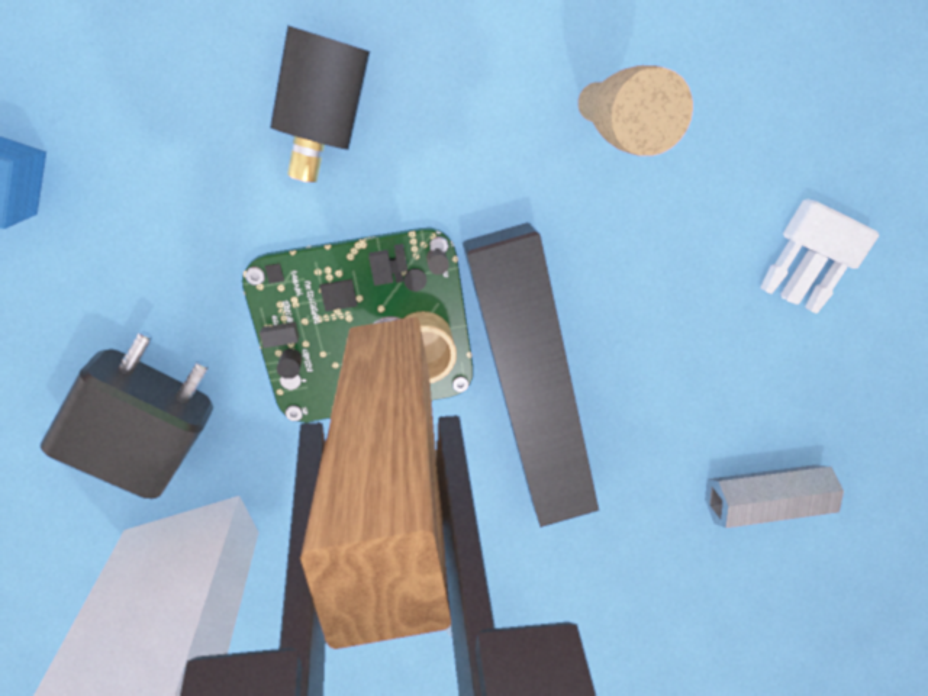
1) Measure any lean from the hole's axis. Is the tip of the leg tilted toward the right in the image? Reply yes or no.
yes
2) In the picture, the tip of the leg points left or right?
right
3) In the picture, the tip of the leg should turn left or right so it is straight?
left
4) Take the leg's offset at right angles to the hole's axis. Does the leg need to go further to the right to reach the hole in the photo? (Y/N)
Y
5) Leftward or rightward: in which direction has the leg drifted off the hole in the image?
Leftward
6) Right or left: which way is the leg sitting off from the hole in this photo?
left
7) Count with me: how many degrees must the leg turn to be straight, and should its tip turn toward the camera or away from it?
2 degrees, toward the camera.
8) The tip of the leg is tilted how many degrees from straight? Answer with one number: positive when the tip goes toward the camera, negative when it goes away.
-2°
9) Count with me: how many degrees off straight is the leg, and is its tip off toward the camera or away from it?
2 degrees, away from the camera.
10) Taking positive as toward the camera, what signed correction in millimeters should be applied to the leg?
-7.8 mm
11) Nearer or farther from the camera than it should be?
nearer
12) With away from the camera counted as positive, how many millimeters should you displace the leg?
7.8 mm
